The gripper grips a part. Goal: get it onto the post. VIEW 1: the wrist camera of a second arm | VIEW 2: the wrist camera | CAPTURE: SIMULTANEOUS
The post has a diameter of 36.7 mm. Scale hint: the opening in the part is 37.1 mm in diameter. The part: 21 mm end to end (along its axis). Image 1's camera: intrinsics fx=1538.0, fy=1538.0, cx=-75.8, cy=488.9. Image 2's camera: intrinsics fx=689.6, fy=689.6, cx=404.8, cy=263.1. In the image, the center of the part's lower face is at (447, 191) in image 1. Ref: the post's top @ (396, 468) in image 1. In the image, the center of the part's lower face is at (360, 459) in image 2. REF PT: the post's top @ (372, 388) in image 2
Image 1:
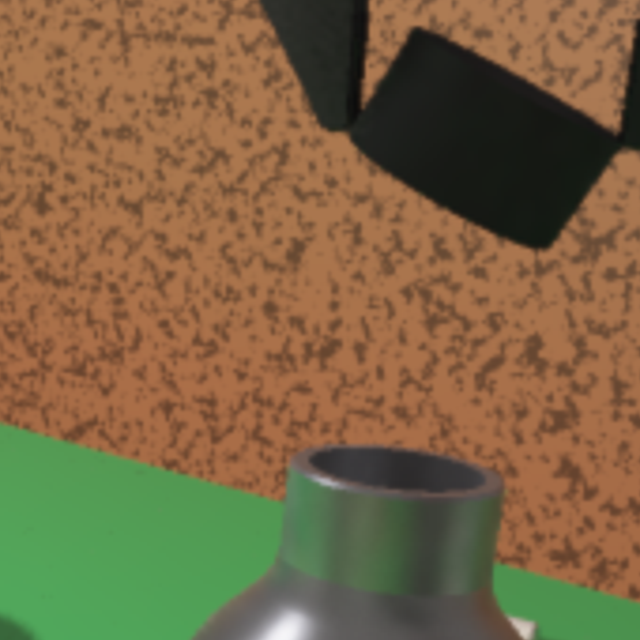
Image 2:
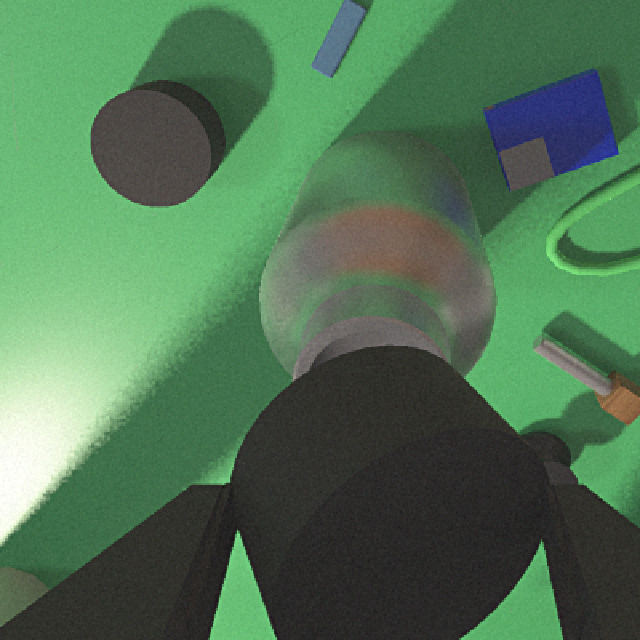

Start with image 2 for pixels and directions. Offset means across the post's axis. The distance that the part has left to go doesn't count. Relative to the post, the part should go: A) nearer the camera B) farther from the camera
B

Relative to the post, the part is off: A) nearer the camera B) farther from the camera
A
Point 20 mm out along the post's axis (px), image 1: (411, 356)
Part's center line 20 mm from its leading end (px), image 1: (514, 89)
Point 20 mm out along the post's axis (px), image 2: (368, 444)
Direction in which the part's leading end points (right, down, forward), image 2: [-0.44, -0.39, 0.81]
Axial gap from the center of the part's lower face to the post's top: 47.0 mm
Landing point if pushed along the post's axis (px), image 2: (372, 317)
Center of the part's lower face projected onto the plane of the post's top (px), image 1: (412, 447)
